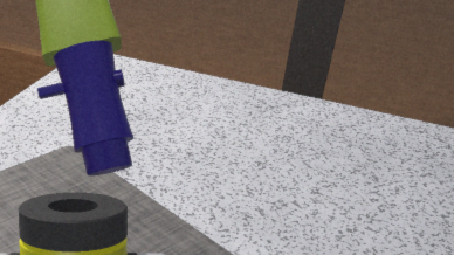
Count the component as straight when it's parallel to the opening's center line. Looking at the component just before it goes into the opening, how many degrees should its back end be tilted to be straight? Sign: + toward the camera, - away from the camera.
+19°
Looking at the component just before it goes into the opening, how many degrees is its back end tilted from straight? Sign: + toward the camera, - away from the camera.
-19°
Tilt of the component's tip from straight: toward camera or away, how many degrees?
Toward, 19°
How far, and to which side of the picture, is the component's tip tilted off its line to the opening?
13° to the right
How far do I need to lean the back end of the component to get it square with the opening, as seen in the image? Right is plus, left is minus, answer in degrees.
13°
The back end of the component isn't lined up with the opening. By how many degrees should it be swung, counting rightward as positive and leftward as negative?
+13°
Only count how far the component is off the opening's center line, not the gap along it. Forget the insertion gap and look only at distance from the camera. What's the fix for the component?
Move it away from the camera.
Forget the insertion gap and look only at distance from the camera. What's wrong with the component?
Too close to the camera.
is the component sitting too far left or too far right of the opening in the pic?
too far right
